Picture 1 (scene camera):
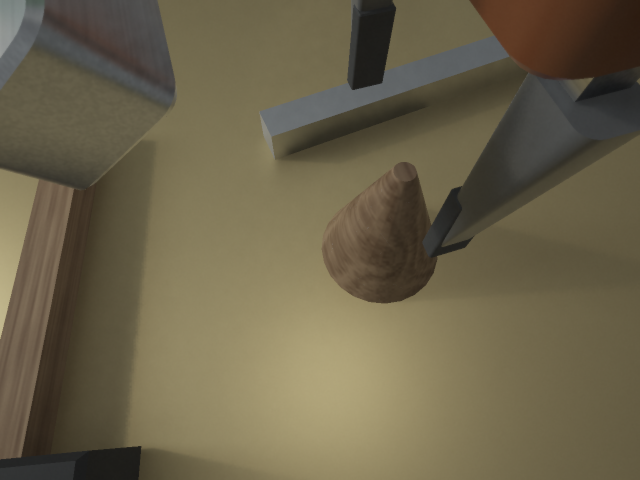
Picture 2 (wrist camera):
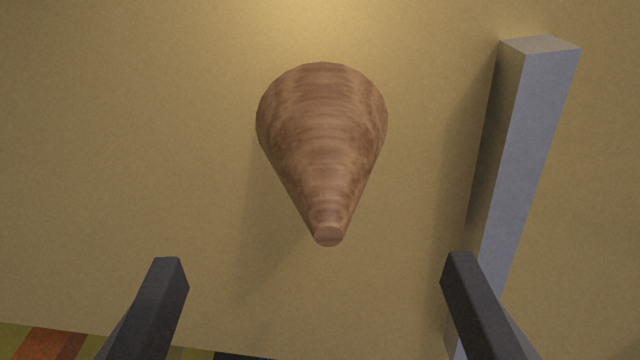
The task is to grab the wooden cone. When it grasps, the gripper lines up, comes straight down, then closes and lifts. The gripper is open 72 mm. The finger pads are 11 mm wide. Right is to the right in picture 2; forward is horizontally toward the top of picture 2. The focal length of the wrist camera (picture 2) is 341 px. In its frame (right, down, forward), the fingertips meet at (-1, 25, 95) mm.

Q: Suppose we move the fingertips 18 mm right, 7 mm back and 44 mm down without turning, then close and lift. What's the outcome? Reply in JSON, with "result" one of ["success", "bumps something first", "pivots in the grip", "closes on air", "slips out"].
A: {"result": "success"}

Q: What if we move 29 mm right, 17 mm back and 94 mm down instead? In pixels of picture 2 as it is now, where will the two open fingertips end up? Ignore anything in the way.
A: (299, 151) and (433, 149)

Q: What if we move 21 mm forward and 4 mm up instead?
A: (159, 229) and (467, 224)
